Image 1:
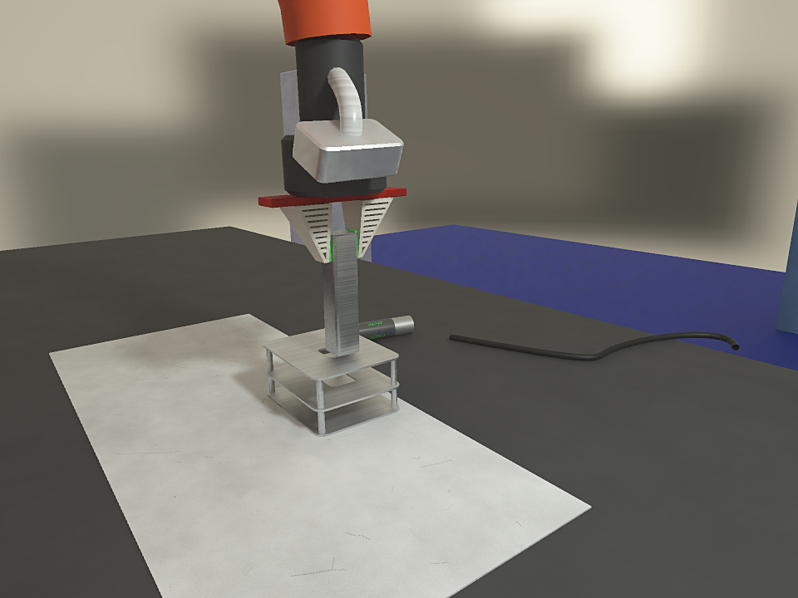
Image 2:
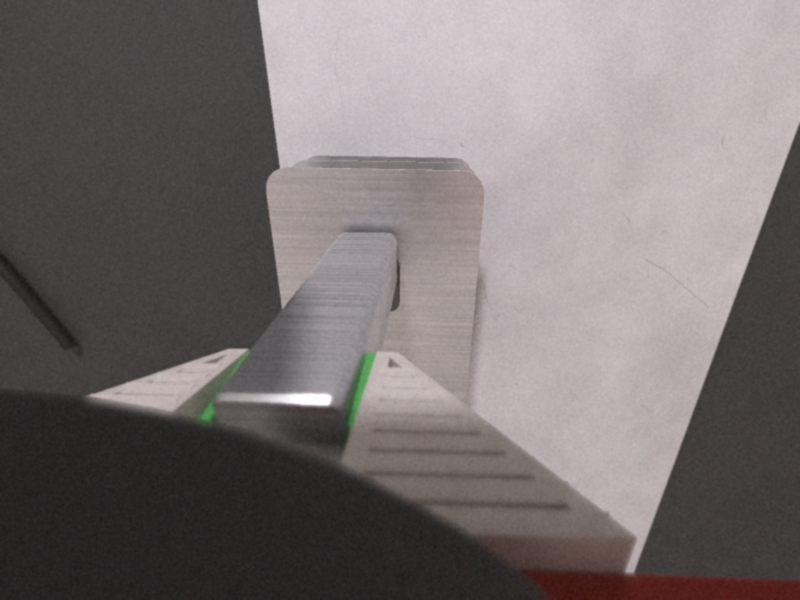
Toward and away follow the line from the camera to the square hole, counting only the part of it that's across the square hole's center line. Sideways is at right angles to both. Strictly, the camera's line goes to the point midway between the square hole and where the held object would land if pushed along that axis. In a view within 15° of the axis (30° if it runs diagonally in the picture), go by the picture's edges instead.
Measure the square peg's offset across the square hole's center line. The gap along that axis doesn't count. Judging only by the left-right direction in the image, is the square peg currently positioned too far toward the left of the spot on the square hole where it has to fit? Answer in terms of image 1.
No

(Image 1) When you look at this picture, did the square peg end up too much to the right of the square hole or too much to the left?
right

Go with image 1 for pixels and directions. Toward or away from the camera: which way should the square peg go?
Away from the camera
